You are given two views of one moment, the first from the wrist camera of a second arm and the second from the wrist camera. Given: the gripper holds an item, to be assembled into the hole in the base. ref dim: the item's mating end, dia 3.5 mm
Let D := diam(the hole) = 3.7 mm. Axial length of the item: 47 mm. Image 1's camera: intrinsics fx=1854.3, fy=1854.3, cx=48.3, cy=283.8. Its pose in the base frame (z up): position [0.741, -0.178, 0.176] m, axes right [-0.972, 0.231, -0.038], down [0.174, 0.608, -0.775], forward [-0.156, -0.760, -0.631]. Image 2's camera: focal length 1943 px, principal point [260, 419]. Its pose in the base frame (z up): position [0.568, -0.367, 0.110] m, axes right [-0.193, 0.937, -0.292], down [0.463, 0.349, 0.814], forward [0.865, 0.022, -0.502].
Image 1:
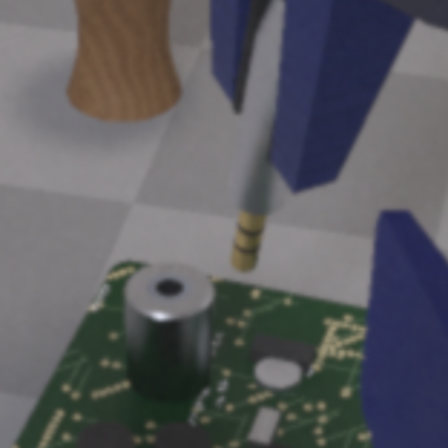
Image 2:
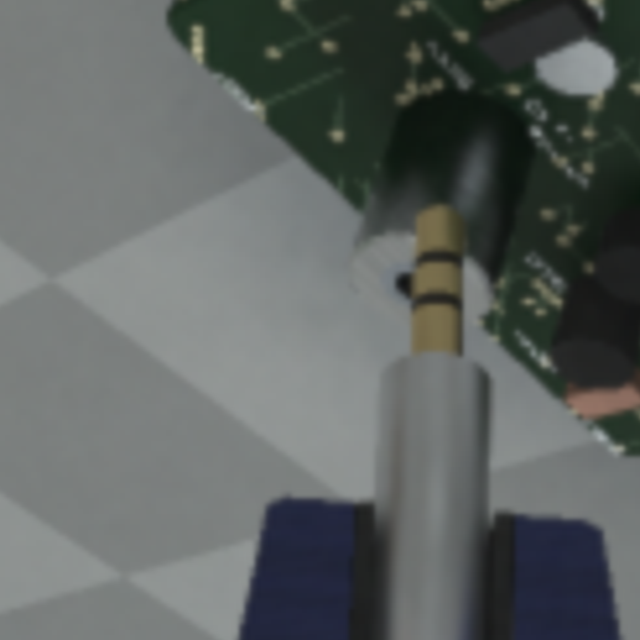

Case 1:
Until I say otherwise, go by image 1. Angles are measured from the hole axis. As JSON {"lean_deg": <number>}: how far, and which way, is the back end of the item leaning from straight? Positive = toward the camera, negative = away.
{"lean_deg": 11.3}
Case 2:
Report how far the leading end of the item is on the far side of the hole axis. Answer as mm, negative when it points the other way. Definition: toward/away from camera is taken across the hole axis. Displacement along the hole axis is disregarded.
4
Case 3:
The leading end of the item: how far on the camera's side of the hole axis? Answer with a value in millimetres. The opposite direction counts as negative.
-4
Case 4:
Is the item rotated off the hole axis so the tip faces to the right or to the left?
Left
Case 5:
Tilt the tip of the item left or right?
Right
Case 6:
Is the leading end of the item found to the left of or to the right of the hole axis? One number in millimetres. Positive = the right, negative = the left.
9
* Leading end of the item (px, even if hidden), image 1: [243, 264]
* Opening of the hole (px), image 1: [169, 287]
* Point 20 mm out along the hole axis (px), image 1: [170, 161]
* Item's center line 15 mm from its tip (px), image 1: [259, 187]
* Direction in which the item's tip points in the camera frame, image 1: [-0.05, 0.63, 0.77]
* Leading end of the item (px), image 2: [440, 216]
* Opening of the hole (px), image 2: [418, 287]
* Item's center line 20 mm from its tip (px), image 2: [432, 460]
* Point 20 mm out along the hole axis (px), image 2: [347, 508]
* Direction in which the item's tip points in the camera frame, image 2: [0.07, -0.85, 0.52]
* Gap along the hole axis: 1 mm
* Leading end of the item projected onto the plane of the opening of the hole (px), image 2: [443, 207]
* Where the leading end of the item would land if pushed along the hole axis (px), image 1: [242, 269]
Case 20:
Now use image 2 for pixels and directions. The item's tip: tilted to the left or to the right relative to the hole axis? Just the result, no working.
Left
